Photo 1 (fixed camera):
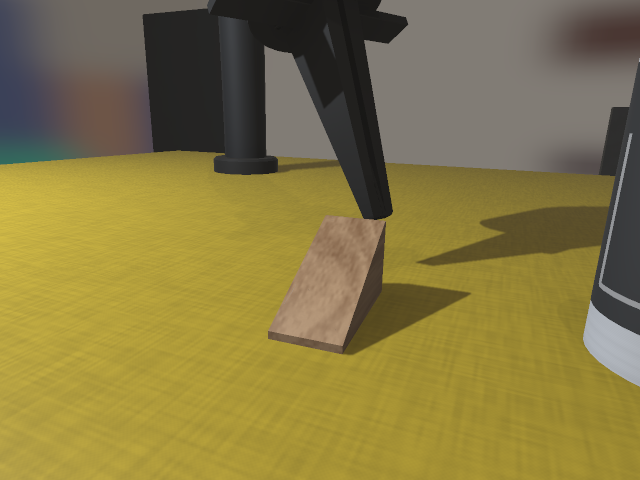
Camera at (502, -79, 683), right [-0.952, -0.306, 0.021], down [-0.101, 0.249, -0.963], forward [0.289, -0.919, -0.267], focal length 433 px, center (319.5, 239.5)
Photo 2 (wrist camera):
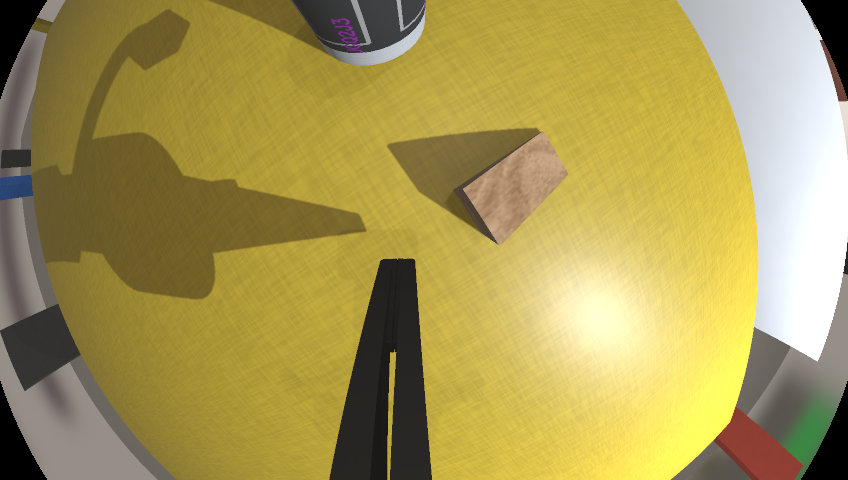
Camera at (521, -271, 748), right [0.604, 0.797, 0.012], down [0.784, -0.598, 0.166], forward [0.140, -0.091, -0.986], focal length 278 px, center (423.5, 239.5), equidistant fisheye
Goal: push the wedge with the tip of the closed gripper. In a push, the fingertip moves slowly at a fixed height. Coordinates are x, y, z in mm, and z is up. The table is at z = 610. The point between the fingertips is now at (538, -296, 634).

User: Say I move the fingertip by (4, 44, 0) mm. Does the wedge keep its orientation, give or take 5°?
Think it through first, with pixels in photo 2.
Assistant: The push goes from (398, 264) to (487, 208).
In photo 2, it goes mostly right.
The center of mass is at (507, 189). Projected to the push's height, it's at (517, 188).
The push's line passes through the center of mass.
Pushing right, through the center of mass, slides it with almost no turn.
Answer: Yes

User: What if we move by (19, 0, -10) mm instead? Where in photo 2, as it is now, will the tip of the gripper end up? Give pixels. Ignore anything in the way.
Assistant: (425, 290)

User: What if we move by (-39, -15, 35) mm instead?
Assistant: (276, 220)
